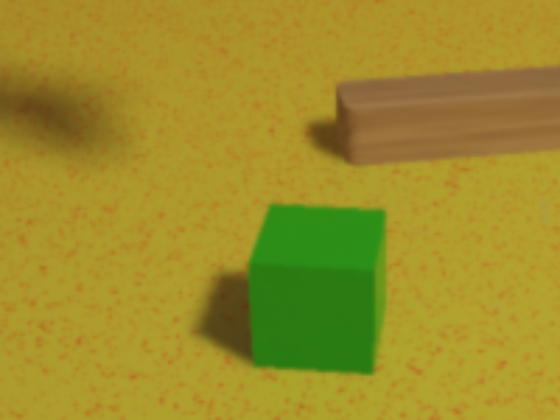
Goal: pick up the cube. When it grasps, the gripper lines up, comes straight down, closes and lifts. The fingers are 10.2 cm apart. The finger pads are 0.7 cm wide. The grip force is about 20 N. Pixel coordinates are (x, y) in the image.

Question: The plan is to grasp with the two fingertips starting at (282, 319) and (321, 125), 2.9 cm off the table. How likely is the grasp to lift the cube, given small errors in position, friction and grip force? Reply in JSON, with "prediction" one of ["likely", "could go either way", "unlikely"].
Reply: {"prediction": "could go either way"}
